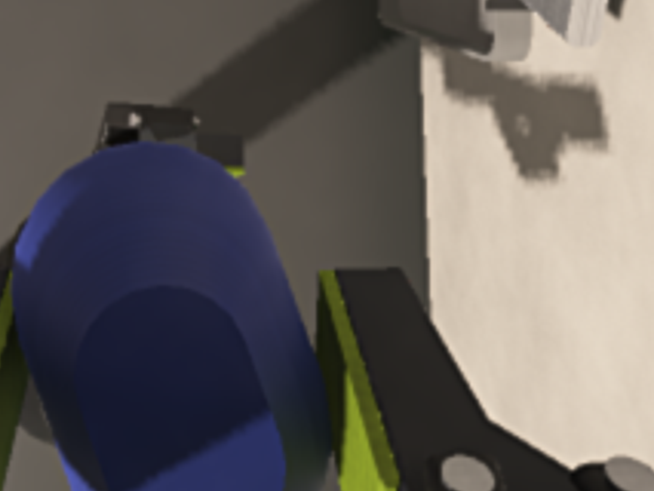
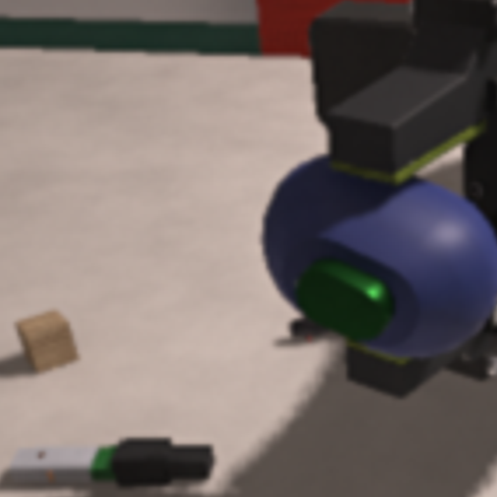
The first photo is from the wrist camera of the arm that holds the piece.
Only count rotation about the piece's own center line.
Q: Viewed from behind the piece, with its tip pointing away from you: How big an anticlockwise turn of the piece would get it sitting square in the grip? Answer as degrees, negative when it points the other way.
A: -19.8
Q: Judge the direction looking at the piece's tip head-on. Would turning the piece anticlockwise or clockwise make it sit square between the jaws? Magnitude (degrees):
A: Anticlockwise, 19.8°
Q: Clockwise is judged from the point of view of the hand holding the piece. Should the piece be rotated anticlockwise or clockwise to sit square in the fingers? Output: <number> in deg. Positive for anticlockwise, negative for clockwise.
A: -19.8
